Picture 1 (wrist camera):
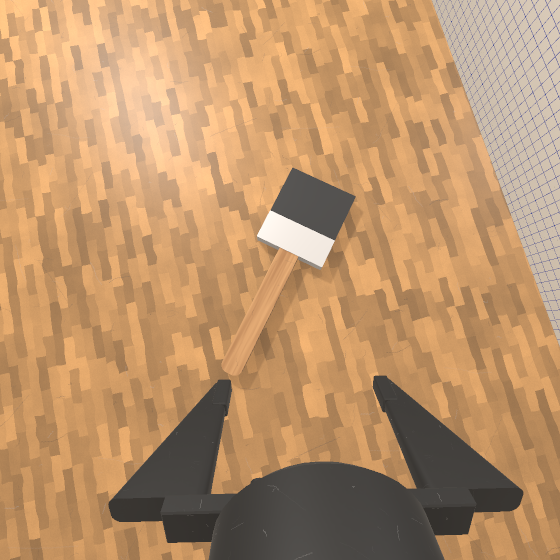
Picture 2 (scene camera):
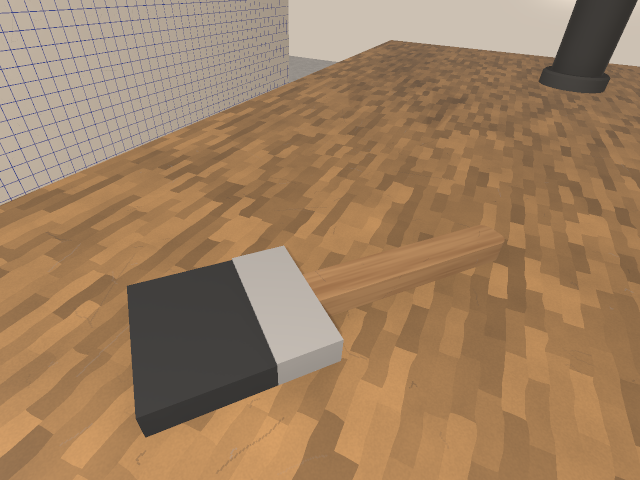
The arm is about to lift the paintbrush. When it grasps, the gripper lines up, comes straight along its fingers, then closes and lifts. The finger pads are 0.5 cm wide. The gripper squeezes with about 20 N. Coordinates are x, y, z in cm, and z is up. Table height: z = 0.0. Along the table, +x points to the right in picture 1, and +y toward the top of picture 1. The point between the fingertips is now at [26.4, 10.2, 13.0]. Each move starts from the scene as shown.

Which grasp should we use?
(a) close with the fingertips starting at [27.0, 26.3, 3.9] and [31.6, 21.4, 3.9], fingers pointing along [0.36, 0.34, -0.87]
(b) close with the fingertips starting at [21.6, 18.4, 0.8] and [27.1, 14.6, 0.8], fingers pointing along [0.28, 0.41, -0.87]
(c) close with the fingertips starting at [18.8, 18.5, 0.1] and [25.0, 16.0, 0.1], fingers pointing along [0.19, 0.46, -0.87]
(b)

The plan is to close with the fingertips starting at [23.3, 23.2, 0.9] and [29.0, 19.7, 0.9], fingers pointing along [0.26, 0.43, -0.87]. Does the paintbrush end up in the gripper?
No

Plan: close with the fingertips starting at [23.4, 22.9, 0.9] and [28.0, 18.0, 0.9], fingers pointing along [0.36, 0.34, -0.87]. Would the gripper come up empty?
No.

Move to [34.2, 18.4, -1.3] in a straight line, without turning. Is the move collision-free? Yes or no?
No
